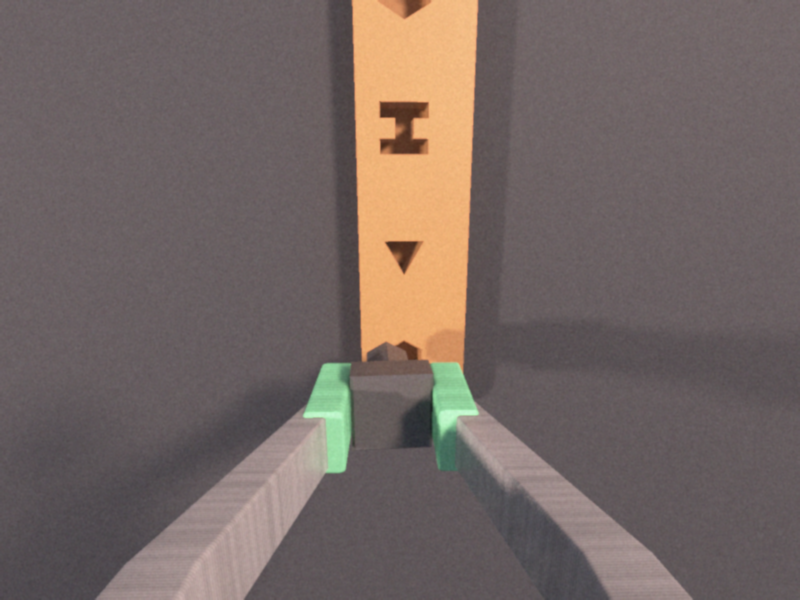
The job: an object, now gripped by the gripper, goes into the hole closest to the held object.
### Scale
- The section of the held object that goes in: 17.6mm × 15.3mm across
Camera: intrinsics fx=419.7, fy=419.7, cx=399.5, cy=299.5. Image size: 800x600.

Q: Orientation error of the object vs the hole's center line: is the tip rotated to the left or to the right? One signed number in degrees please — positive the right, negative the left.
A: 0
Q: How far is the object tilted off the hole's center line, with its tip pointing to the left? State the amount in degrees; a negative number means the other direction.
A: 0
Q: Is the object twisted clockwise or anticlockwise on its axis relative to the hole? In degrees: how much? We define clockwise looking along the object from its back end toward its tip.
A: 0 degrees
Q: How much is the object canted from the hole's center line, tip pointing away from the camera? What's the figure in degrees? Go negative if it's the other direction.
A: 0
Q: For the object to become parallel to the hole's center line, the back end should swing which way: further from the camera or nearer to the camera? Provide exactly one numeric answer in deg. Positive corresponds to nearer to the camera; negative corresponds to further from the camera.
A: 0
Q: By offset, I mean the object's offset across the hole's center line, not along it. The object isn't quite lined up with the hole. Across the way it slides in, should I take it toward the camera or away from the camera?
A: away
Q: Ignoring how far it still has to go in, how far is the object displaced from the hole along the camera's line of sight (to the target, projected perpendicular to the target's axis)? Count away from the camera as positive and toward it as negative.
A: -9 mm
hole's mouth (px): [404, 360]
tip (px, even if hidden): [386, 361]
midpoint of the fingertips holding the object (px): [391, 387]
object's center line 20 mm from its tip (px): [388, 384]
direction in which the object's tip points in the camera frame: [-0.08, -0.25, 0.96]
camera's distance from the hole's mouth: 18.8 cm
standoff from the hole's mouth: 20 mm
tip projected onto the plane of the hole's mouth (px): [384, 343]
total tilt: 0 degrees
